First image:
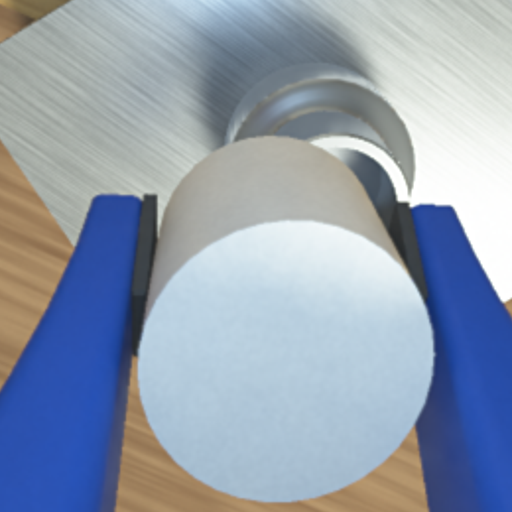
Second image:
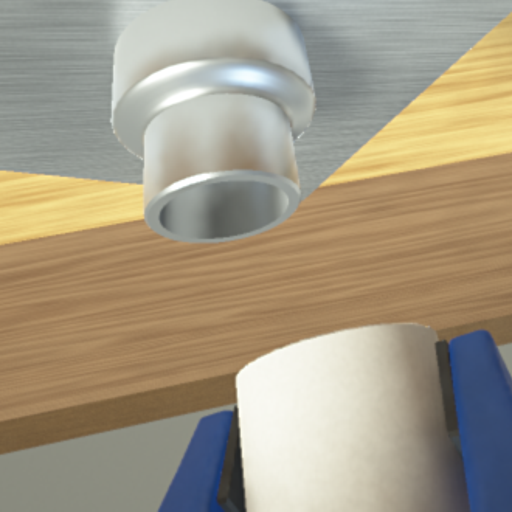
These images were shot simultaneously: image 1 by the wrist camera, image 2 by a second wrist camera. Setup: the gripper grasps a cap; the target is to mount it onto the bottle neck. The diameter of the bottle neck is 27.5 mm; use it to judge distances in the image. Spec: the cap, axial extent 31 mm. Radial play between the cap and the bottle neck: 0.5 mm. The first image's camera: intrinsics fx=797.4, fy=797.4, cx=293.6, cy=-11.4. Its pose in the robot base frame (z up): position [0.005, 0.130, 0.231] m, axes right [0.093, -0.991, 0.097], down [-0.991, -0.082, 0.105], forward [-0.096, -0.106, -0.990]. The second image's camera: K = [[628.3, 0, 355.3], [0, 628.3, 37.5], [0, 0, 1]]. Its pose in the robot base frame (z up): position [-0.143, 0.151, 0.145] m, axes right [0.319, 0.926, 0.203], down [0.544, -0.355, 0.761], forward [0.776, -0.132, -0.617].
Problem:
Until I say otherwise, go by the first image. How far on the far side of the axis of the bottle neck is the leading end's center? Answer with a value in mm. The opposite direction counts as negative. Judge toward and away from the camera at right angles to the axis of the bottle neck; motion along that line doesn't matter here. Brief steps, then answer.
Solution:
The first image: leading end at (268, 241), bottle neck at (336, 208)
The second image: leading end at (338, 357), bottle neck at (225, 211)
Let g be the gap along the axis, d the offset away from the first image's camera, and s the offset to the right in the first image
s ≈ -11.8 mm
In the first image it looks 0.7 mm out along the axis: 0.39 g + 0.92 d + 0.09 s = 0.7
In the second image it looks 23.9 mm out along the axis: 0.91 g - 0.29 d + 0.31 s = 23.9
Solving: g = 27.2 mm, d = -9.6 mm
Answer: -9.6
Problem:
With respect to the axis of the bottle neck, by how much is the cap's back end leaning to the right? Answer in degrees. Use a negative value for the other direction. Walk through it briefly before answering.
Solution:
Leading end at (268, 241)
30 mm back along its center line: (287, 361)
If it were straight, that would be at (287, 360)
The difference has a component of 0.3 px to the right
At about 9.56 px/mm, that's 0.3 / 9.56 = 0.0 mm
Its back end leans asin(0.0 / 30) = 0° that way
Answer: 0
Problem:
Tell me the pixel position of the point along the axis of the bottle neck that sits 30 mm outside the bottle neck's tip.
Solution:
(368, 288)
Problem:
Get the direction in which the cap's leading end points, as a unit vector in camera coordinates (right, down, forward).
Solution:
[-0.10, -0.11, 0.99]
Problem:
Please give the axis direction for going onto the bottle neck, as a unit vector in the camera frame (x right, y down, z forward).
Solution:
[-0.10, -0.10, 0.99]
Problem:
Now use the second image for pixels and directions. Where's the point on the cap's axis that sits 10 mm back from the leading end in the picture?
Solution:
(351, 432)
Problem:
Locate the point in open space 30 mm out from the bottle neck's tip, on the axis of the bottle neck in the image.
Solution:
(240, 400)
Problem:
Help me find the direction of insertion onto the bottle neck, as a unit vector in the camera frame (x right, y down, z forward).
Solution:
[-0.20, -0.76, 0.62]
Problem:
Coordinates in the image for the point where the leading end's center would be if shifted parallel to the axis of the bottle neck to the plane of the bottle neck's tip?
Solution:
(310, 195)
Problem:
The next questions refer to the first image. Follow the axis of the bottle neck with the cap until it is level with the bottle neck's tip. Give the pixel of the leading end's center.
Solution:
(258, 176)
